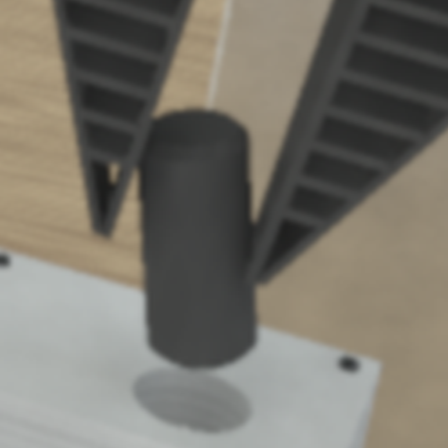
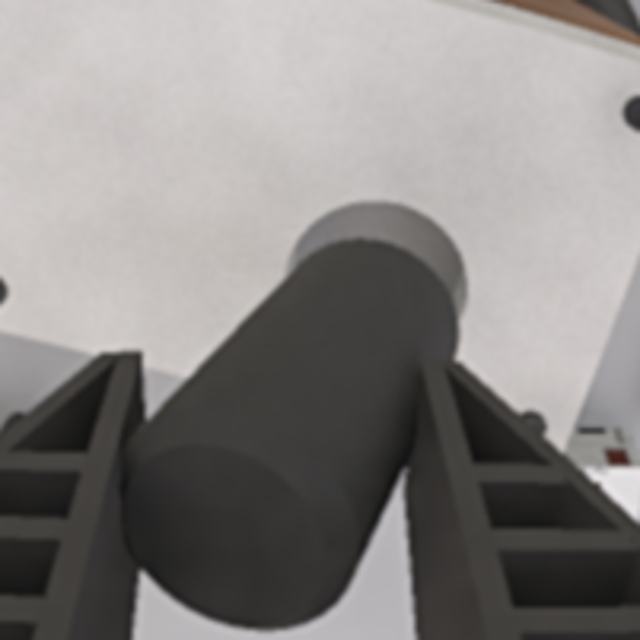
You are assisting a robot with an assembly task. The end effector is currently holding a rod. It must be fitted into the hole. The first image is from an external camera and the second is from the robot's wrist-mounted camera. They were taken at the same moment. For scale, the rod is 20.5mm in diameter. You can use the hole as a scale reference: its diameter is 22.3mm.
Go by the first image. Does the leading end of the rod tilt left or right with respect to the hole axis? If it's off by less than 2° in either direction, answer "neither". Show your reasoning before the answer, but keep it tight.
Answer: Leading end at [202, 347]
30 mm back along its center line: [195, 200]
If it were straight, that would be at [231, 202]
The difference has a component of 35.5 px left
At about 5.64 px/mm, that's 35.5 / 5.64 = 6.3 mm
Its rear end leans asin(6.3 / 30) = 12° that way, so its leading end points right
So: right
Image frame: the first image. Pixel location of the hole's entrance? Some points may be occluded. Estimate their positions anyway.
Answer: [192, 399]
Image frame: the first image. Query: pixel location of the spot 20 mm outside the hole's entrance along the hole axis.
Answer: [210, 305]
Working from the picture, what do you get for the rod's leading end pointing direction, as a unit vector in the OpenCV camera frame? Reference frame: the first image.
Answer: [0.11, 0.94, 0.33]
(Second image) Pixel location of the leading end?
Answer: [372, 320]
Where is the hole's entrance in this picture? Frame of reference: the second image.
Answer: [375, 288]
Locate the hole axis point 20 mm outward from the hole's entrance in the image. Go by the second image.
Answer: [368, 356]
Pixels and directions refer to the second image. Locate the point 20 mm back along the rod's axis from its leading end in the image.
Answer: [318, 398]
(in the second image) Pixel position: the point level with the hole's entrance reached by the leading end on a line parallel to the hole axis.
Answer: [375, 286]
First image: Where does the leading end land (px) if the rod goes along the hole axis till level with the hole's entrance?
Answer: [192, 398]
